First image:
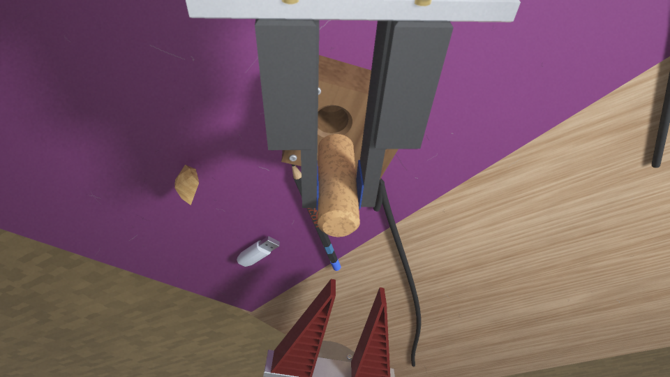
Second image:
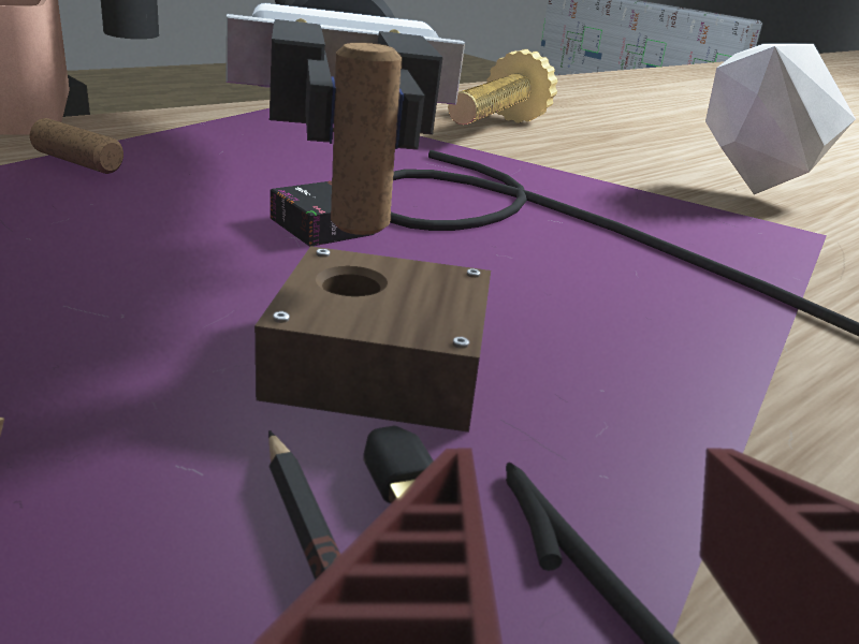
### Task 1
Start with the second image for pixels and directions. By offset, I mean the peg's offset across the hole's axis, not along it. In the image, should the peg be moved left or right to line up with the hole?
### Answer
Left
